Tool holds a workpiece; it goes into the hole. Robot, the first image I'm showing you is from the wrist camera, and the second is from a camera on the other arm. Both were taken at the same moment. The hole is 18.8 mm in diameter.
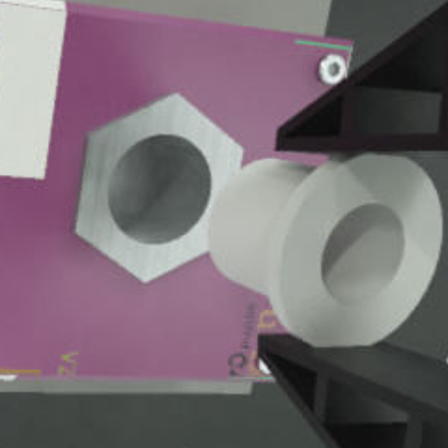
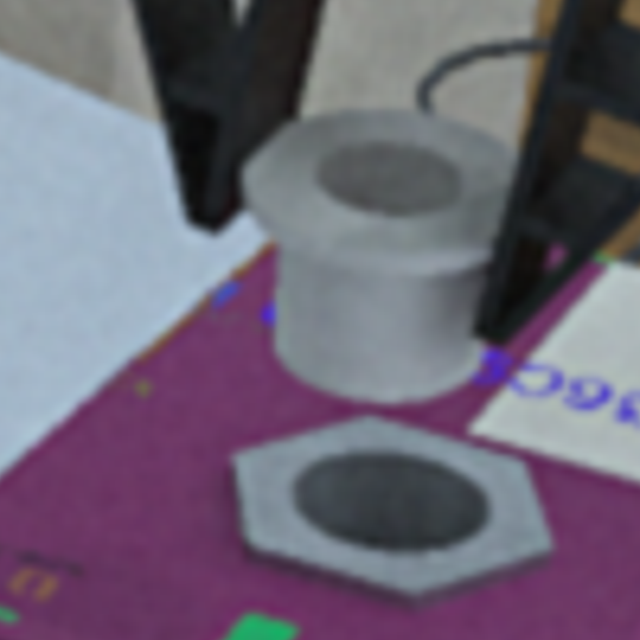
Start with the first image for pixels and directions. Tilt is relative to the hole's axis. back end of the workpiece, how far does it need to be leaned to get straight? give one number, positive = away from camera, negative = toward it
-6°
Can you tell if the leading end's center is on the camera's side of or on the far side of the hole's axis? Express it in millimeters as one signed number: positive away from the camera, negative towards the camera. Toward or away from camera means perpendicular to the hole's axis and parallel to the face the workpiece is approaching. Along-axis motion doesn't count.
5.8
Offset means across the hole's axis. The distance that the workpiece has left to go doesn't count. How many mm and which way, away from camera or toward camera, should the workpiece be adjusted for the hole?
5.8 mm toward the camera.
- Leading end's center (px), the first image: (261, 222)
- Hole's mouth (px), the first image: (160, 190)
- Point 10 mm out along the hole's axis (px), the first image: (193, 202)
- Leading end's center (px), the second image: (379, 343)
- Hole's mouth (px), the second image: (390, 500)
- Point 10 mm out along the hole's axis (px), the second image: (401, 405)
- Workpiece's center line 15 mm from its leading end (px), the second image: (389, 195)
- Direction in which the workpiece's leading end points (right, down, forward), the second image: [-0.07, 0.80, 0.60]
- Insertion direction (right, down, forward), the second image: [-0.11, 0.85, 0.52]
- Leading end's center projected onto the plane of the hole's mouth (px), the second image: (359, 525)
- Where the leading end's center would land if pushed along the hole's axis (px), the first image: (190, 197)
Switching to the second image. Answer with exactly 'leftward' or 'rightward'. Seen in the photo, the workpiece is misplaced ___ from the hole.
leftward
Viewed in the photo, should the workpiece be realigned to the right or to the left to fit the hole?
Right
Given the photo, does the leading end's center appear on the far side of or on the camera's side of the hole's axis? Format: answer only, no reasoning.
Camera's side
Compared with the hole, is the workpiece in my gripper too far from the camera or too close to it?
It's too close to the camera.
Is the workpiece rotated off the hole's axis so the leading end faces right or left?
Right
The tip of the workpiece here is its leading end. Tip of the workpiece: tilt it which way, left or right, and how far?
2° to the left
